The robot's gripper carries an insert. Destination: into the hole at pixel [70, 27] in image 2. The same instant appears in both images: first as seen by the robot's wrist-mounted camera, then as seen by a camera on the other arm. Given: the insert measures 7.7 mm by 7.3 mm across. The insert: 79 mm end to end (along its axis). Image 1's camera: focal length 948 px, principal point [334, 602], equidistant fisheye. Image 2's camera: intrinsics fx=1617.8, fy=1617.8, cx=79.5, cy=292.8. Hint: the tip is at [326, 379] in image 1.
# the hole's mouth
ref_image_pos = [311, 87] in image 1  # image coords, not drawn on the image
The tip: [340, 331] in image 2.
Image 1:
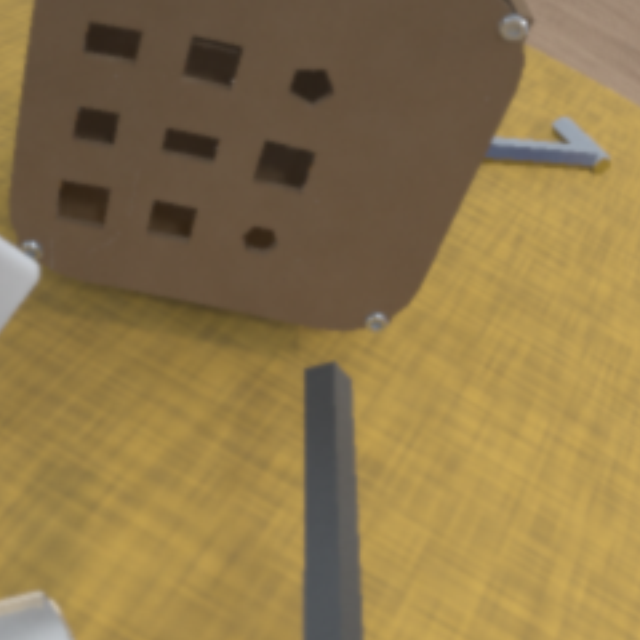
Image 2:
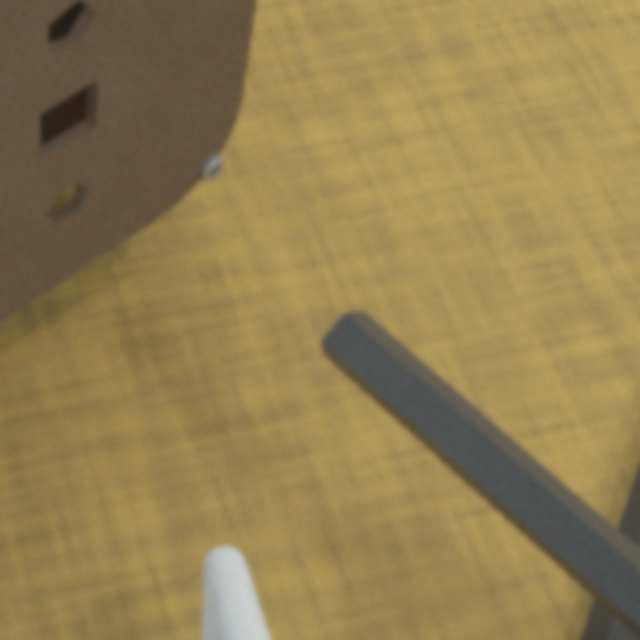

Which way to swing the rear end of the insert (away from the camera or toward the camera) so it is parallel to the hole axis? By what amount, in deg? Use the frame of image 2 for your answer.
3° away
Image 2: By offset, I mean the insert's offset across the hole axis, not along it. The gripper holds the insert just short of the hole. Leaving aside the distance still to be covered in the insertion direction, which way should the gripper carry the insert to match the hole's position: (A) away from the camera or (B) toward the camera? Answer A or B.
B
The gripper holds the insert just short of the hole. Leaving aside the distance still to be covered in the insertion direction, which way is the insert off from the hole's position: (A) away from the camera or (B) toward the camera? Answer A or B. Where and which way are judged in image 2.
A
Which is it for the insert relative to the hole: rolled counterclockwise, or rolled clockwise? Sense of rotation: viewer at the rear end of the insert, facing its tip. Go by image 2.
counterclockwise
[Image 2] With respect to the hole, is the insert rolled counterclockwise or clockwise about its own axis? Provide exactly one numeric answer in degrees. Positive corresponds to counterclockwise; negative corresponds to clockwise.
17
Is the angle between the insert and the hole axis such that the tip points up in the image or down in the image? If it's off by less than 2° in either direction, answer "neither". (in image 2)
neither
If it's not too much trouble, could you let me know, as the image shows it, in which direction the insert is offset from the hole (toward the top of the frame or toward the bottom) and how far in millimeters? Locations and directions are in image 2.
Toward the bottom of the frame, 5.2 mm
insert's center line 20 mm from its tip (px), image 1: [327, 472]
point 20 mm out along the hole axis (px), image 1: [309, 142]
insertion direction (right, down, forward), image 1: [-0.01, -0.83, 0.56]
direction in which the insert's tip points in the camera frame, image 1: [-0.02, -0.80, 0.60]
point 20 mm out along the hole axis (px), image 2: [181, 127]
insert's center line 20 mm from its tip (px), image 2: [459, 436]
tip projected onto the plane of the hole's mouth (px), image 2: [132, 140]
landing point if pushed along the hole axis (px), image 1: [325, 234]
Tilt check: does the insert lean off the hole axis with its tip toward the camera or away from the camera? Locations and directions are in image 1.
away
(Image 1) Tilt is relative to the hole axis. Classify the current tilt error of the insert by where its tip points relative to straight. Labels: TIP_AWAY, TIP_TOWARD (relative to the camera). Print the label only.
TIP_AWAY
